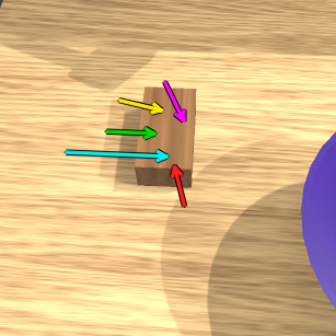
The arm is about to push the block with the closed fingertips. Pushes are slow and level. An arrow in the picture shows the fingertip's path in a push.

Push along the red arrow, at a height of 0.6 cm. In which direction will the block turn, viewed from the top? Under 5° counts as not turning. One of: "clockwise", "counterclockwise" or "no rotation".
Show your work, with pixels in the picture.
The push goes from (184, 205) to (174, 166).
In the picture, it goes mostly up.
The center of mass is at (167, 136). Projected to the push's height, it's at (167, 141).
The push's line passes through the center of mass.
Pushing up, through the center of mass, slides it with almost no turn.
Answer: no rotation
